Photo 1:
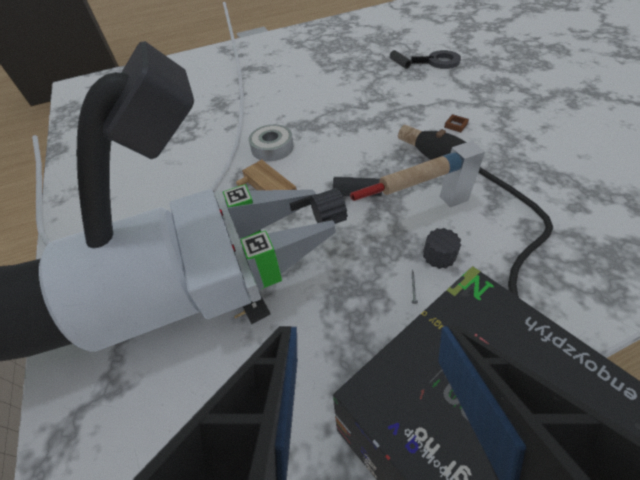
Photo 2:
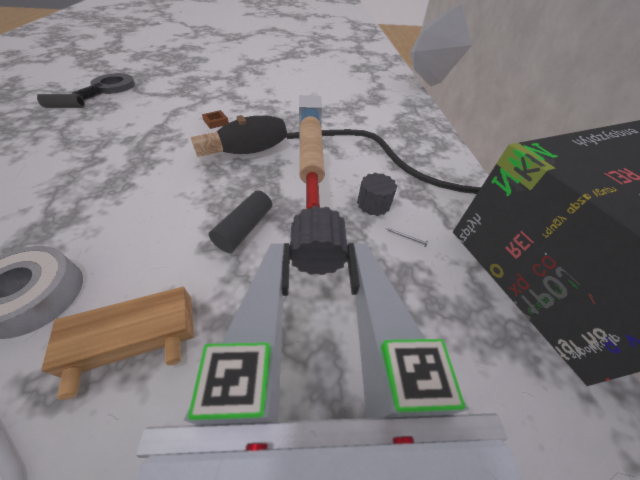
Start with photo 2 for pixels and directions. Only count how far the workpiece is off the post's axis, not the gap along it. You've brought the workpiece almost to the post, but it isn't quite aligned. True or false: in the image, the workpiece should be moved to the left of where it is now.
True
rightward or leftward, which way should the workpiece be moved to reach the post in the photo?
leftward
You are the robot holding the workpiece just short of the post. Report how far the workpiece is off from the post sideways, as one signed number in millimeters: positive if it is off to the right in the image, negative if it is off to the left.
+2.1 mm
